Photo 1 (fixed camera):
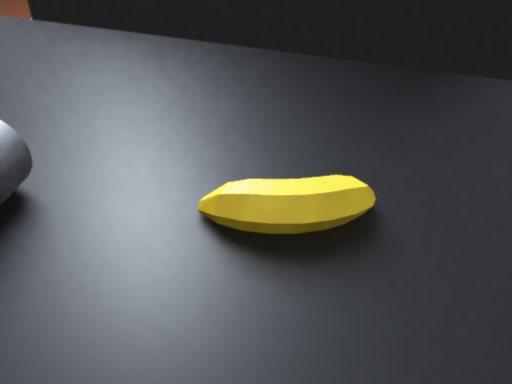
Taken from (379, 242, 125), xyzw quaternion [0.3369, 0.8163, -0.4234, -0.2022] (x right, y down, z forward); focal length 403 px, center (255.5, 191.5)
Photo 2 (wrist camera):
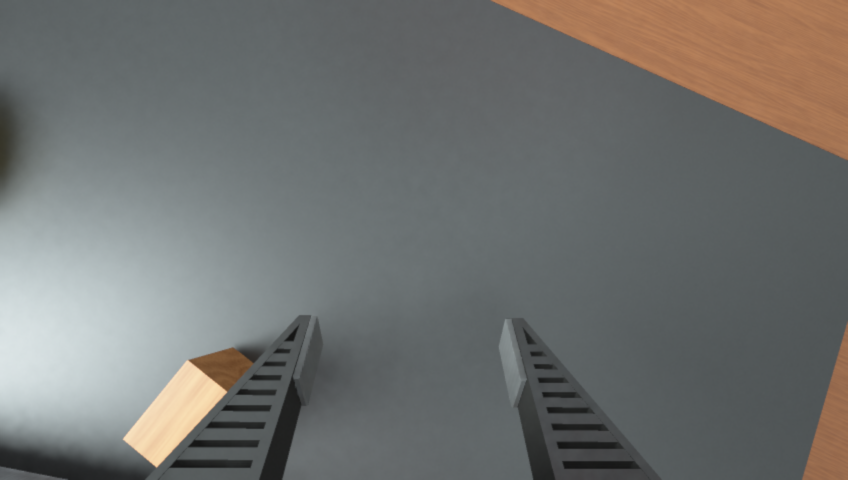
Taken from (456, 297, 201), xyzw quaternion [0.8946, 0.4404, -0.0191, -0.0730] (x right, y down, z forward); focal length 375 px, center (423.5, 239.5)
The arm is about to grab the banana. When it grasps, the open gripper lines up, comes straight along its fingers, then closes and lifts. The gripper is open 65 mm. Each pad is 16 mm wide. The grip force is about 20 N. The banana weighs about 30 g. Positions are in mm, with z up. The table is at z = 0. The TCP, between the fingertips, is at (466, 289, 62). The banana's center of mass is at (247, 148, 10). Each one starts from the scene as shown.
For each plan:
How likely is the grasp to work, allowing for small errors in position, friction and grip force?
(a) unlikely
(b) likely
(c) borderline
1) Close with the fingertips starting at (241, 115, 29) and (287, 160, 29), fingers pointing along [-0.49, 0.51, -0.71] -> a
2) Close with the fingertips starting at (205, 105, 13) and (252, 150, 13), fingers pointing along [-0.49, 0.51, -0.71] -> a
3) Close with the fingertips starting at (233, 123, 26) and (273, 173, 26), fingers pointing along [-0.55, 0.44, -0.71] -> c
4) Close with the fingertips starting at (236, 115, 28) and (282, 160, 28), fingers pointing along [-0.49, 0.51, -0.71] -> a
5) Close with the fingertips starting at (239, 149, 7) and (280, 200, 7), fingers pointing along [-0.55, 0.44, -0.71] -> a
